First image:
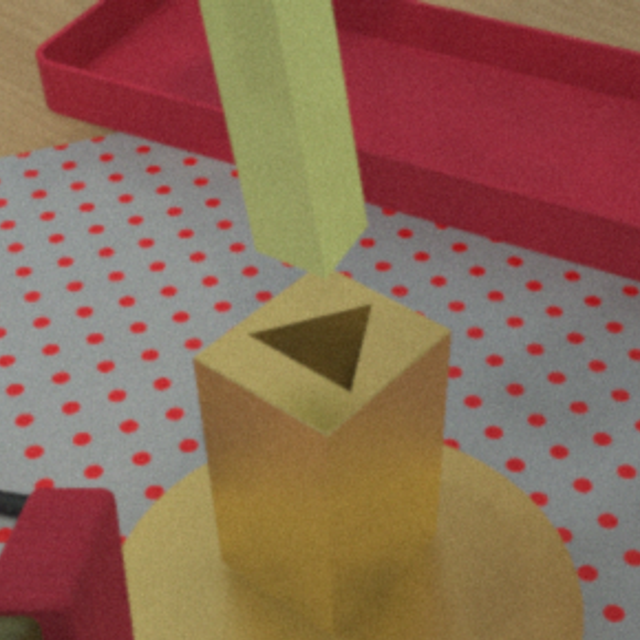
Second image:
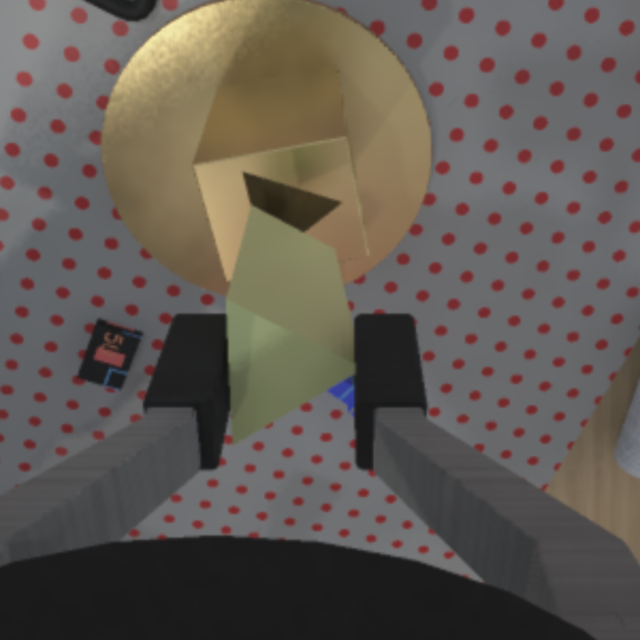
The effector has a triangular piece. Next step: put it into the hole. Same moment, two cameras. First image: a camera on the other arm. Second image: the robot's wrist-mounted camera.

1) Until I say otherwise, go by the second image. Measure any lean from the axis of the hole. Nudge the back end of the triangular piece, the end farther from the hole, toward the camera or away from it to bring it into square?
Away from it
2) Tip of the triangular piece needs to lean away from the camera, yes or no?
No
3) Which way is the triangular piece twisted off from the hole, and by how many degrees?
Clockwise, 10.1°
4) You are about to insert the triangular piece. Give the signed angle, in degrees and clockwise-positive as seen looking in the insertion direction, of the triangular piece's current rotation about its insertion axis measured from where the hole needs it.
+10.1°
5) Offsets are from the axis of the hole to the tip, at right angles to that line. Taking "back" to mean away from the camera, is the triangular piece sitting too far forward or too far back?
too far forward
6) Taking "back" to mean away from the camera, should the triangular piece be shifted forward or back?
back
